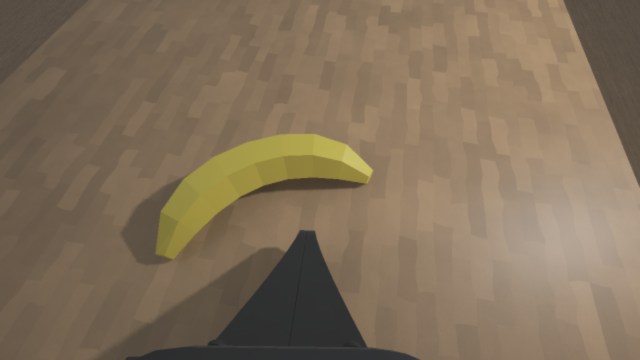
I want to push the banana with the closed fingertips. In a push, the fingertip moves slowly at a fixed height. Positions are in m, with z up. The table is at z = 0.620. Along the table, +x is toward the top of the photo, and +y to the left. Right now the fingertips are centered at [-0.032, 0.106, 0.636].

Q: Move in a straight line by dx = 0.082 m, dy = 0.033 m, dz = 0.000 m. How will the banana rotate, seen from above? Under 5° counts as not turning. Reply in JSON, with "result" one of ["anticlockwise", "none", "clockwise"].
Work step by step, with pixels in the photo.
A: The push goes from [307, 235] to [266, 128].
In the photo, it goes mostly up.
The center of mass is at [259, 175].
The push's line passes right of the center of mass.
Pushing up, right of the center of mass, turns it counterclockwise.
Answer: {"result": "anticlockwise"}

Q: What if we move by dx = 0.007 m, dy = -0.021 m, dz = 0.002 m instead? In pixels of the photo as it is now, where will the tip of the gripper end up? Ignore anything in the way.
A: [342, 223]

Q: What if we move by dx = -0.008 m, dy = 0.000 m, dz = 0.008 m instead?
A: [306, 244]
